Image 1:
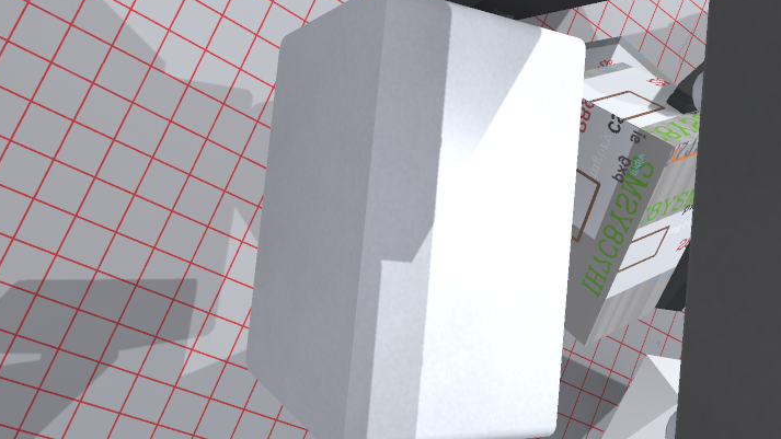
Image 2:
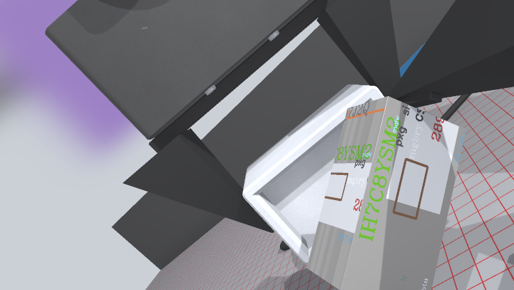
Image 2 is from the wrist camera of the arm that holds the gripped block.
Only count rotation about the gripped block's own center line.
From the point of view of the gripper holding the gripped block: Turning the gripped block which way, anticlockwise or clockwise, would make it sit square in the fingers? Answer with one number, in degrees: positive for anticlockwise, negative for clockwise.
9
